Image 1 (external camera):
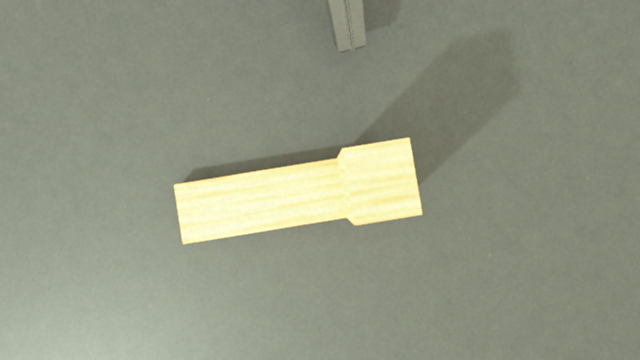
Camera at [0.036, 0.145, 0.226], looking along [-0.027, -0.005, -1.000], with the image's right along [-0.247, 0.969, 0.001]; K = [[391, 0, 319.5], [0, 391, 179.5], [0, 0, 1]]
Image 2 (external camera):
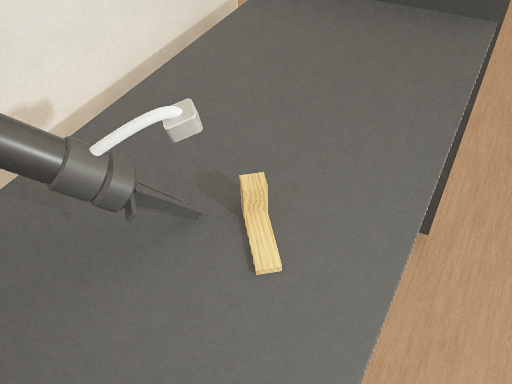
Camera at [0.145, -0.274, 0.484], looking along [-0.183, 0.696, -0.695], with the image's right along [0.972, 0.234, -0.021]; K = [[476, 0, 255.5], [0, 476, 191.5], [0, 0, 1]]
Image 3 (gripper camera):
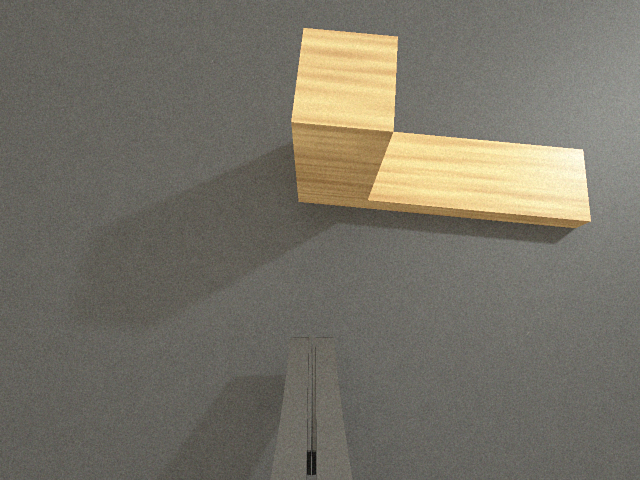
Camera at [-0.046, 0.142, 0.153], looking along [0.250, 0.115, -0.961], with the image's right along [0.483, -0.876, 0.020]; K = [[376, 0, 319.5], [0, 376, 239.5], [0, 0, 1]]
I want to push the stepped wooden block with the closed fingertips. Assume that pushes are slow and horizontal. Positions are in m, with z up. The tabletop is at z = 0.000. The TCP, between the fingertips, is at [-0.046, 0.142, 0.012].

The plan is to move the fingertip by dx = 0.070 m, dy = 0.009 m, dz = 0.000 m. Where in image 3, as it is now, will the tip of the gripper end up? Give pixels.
[375, 181]

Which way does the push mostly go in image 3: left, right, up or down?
up

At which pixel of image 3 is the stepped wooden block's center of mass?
[388, 150]

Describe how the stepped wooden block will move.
It slides along with almost no turn.
